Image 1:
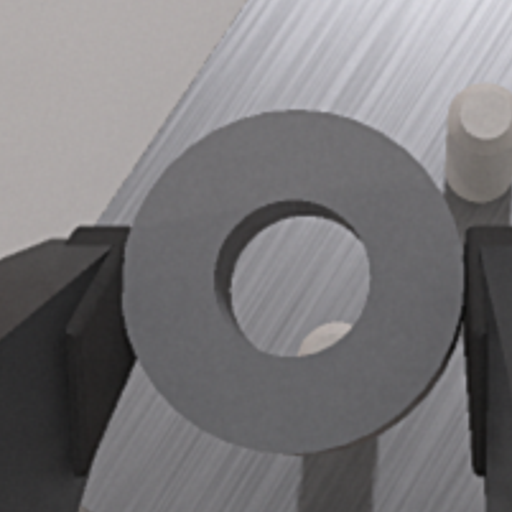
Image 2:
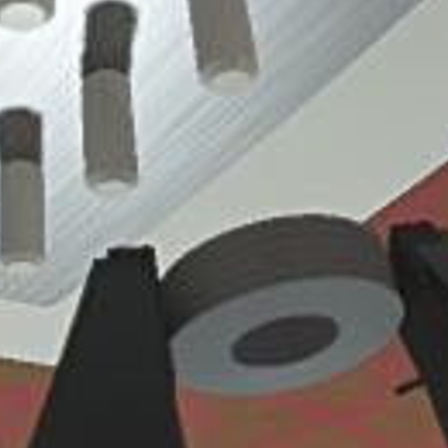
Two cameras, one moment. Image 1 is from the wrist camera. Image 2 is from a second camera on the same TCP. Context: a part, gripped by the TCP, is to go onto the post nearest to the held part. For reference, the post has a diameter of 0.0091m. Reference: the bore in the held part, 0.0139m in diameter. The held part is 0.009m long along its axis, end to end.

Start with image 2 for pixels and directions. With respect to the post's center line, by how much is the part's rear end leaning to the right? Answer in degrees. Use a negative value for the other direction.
4

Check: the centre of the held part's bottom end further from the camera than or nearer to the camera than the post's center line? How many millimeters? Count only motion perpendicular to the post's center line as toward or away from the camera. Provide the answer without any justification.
1 mm further

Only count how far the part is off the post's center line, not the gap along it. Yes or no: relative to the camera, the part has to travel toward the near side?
Yes

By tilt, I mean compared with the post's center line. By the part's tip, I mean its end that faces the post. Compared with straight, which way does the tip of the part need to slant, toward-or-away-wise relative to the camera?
Toward the camera

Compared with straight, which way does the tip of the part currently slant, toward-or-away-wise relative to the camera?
Away from the camera
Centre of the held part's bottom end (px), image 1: [304, 289]
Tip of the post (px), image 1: [336, 359]
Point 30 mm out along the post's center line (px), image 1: [320, 302]
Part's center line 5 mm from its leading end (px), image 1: [297, 283]
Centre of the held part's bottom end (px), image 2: [271, 280]
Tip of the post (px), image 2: [230, 83]
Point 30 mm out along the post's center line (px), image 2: [259, 269]
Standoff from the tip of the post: 31 mm
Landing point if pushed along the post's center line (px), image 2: [239, 86]
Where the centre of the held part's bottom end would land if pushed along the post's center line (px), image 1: [323, 351]
